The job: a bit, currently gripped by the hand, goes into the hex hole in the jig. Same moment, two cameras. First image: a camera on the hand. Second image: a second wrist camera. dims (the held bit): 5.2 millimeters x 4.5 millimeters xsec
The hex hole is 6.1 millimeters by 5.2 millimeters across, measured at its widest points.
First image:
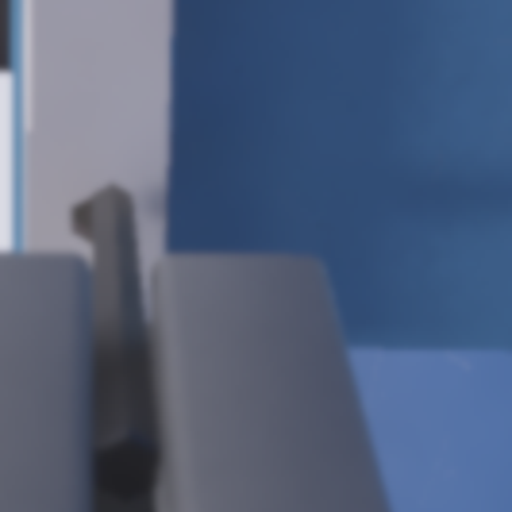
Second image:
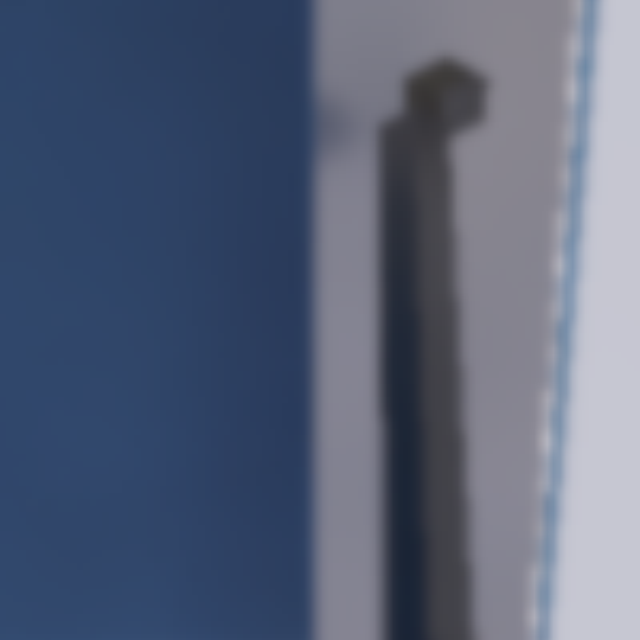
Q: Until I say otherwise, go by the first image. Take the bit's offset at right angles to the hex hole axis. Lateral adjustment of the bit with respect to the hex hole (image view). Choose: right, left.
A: Left
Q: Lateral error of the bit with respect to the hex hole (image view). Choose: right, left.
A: Right
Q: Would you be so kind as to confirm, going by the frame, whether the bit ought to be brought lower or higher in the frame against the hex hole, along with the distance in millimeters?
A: Lower, 2.1 mm
